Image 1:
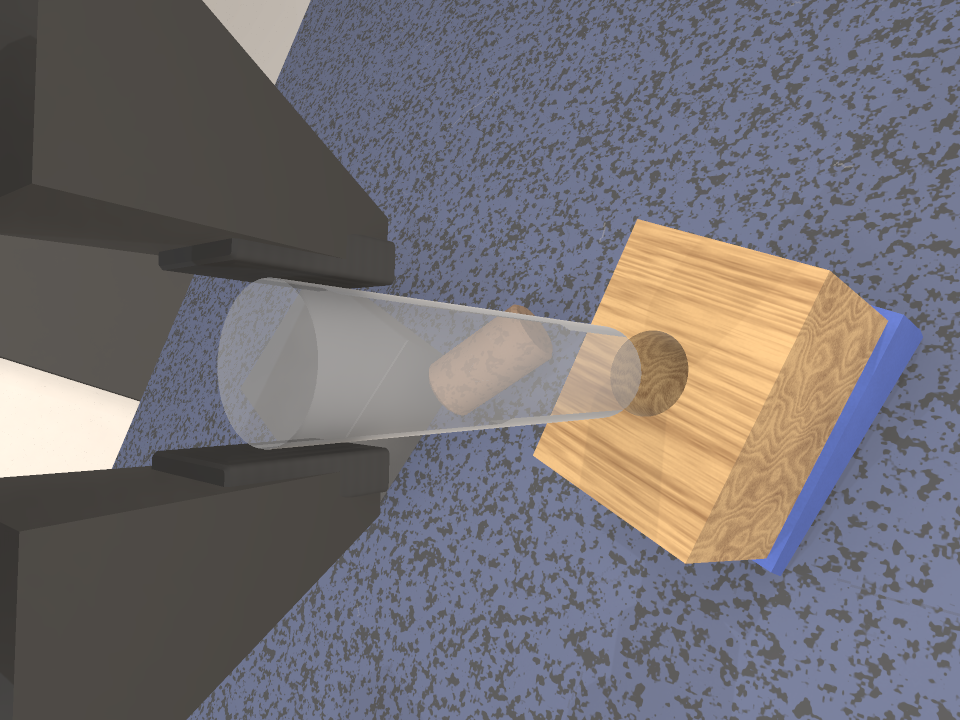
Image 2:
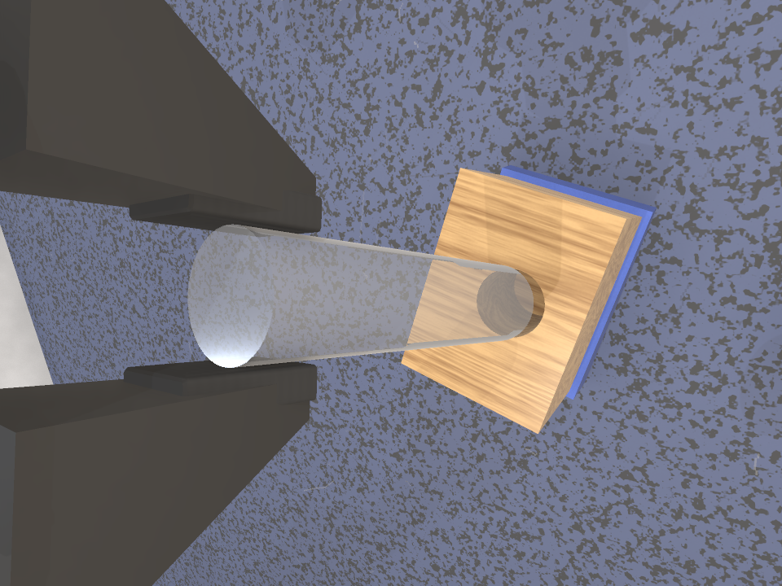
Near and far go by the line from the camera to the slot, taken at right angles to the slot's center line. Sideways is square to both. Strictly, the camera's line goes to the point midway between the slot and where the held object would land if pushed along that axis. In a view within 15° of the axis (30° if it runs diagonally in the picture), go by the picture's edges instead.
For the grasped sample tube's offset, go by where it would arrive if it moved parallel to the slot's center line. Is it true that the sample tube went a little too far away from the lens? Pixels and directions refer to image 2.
No
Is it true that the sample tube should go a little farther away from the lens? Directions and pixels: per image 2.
Yes
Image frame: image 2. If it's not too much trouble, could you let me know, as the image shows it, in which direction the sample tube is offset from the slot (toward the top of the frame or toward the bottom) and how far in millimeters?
Toward the top of the frame, 1.7 mm
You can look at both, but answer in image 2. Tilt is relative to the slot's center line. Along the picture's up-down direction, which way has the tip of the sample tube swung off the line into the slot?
Downward
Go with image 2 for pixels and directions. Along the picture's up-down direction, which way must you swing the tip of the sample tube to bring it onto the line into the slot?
Upward
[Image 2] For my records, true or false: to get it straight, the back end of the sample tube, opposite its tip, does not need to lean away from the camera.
True
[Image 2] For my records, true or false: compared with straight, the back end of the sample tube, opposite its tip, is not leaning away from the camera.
False
